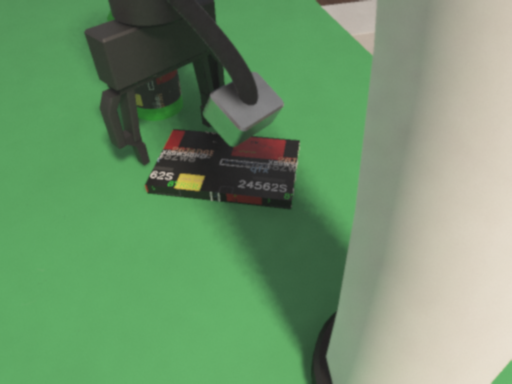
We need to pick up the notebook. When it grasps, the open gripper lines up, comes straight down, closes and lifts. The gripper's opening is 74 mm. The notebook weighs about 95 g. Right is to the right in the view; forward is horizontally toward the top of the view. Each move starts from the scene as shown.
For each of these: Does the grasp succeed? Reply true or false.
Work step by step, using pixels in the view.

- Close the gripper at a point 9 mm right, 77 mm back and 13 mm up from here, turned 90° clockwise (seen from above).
Open fingertips: [147, 166] and [201, 208]
Their height above the table: 17 mm
Way in: clear.
Between the pads: nothing. They close 6 mm short of it.
Answer: false

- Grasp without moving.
Open fingertips: [147, 159] and [205, 126]
Their height above the table: 5 mm
Way in: clear.
The fingers overlap it by 6 mm from their tips.
They meet a corner or a slope.
That's too steep for friction to hold.
Answer: false
